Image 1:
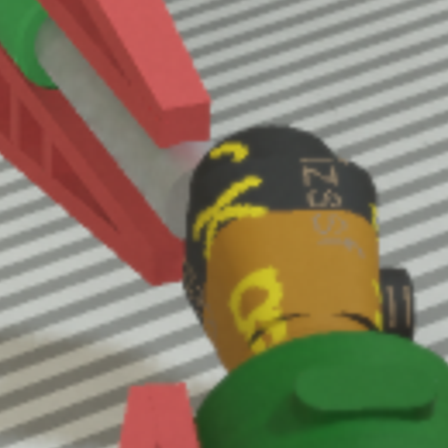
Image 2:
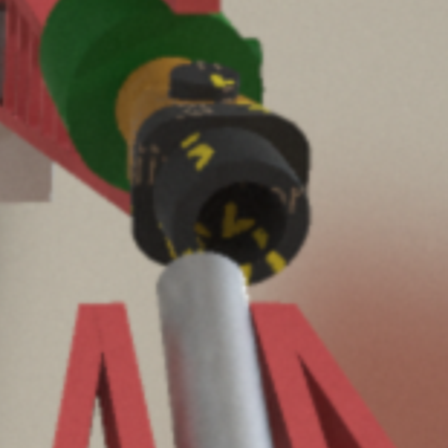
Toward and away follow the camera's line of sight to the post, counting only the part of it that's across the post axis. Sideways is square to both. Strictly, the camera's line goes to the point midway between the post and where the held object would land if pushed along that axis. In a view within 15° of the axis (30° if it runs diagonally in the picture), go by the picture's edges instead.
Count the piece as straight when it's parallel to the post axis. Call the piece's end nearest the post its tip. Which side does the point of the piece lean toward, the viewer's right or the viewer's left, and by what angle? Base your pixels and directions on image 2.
The viewer's right, 10°

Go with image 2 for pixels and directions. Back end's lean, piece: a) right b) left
b

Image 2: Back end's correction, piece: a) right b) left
a

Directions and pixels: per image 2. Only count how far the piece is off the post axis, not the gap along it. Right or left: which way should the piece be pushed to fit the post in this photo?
It should be pushed to the left.

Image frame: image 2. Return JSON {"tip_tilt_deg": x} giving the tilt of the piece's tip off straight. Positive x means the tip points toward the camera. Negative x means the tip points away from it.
{"tip_tilt_deg": 13}

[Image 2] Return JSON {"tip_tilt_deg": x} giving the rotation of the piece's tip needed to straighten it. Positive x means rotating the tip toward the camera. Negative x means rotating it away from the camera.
{"tip_tilt_deg": -13}

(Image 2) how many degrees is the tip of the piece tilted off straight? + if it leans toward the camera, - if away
+13°

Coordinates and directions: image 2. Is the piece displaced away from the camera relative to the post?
No
